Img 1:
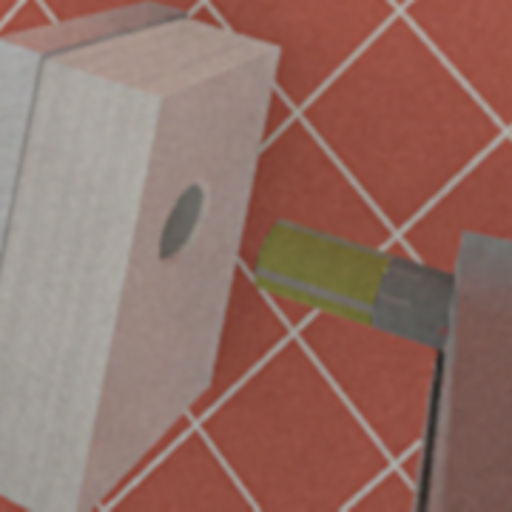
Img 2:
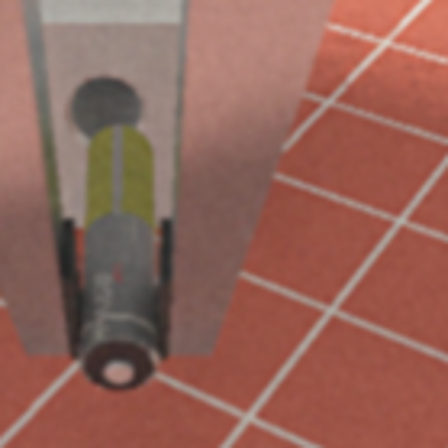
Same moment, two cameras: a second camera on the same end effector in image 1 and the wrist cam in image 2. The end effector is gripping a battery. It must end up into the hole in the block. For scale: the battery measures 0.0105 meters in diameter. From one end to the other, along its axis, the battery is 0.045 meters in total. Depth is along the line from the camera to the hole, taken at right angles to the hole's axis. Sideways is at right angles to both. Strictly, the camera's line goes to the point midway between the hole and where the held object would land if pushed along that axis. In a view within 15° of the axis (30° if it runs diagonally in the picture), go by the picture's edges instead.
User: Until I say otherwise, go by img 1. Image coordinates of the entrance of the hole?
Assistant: [186, 222]
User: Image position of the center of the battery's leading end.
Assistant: [268, 252]
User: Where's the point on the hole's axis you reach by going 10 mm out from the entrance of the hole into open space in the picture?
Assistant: [236, 241]
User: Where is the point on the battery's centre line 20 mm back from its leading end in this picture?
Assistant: [383, 290]
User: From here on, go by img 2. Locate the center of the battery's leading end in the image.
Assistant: [120, 153]
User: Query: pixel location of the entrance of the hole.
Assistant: [106, 114]
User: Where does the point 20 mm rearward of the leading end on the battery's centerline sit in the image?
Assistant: [119, 241]
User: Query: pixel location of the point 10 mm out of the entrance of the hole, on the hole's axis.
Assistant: [105, 148]
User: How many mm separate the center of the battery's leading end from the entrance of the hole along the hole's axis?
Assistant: 18 mm
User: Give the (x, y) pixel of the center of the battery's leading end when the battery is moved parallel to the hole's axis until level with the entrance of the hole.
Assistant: [121, 91]
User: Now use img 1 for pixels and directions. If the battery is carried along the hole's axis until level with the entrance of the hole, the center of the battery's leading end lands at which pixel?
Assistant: [174, 216]
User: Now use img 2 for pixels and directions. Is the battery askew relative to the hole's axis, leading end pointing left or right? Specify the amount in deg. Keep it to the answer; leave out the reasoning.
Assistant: 1 deg left
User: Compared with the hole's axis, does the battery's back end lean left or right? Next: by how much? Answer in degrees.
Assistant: 1 deg right
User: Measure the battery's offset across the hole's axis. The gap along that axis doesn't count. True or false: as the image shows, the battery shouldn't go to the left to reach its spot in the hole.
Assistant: False
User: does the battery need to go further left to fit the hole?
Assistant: yes
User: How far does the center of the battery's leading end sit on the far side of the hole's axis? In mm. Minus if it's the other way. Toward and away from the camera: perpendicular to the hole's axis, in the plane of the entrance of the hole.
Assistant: -4
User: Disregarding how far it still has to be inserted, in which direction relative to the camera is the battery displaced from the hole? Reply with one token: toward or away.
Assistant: toward
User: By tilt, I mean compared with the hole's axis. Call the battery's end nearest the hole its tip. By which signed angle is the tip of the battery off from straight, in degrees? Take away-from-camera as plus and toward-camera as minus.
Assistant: -3°
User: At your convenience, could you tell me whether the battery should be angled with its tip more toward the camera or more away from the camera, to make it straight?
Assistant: Away
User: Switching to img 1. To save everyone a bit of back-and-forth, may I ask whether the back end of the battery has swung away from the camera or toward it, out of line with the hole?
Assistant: Away
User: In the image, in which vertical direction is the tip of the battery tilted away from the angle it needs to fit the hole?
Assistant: Down
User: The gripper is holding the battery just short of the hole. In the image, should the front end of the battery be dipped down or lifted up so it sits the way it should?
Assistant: up
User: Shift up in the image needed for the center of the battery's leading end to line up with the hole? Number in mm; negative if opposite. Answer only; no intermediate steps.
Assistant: 0
